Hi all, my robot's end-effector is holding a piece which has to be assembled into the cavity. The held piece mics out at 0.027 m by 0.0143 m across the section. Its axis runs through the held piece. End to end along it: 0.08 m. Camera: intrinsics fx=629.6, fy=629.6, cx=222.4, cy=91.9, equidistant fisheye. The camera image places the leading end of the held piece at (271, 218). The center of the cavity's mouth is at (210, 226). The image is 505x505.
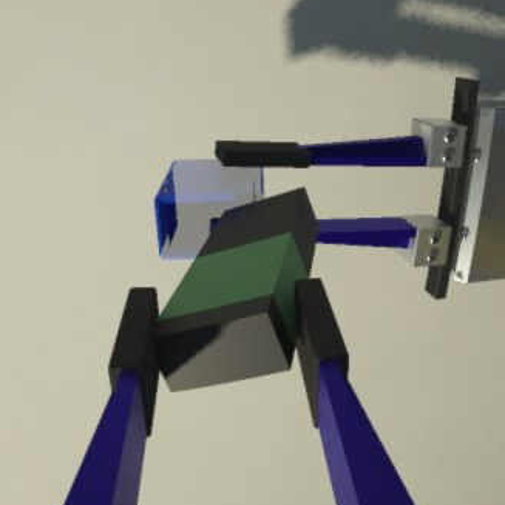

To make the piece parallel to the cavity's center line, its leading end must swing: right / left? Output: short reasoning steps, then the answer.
Leading end at (271, 218)
50 mm back along its center line: (243, 290)
If it were straight, that would be at (275, 290)
The difference has a component of 31.8 px left
At about 4.12 px/mm, that's 31.8 / 4.12 = 7.7 mm
Its rear end leans asin(7.7 / 50) = 9° that way, so its leading end points right
Answer: left
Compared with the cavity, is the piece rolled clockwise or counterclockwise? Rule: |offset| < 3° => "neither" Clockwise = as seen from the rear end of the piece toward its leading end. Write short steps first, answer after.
Across its leading end, its midline runs from (232, 230) to (312, 206)
Matched to the cavity, that would run from (230, 218) to (314, 218)
So it's rolled about 17° counterclockwise
Answer: counterclockwise
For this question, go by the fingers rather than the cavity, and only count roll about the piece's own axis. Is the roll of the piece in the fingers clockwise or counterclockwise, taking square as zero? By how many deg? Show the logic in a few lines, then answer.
Across its leading end, its midline runs from (232, 230) to (312, 206)
Square in the fingers, that would run from (230, 218) to (314, 219)
So it's rolled about 18° counterclockwise
Answer: counterclockwise, 18°
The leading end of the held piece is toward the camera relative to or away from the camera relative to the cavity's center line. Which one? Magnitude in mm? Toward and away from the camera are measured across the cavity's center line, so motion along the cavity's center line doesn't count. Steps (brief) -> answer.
Leading end at (271, 218), cavity at (210, 226)
Gap along the axis ≈ 3.4 mm
Pushed straight in, it lands at (271, 215)
Its miss has a component of 16.6 px toward the camera
Scale that way ≈ 2.87 px/mm
Offset = 16.6 / 2.87 = 5.8 mm
Answer: toward, 5.8 mm
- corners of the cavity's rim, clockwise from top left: (164, 205), (253, 201), (256, 247), (168, 250)
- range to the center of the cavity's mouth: 20.6 cm
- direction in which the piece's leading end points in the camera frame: [0.21, -0.16, 0.96]
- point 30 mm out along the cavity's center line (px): (202, 265)
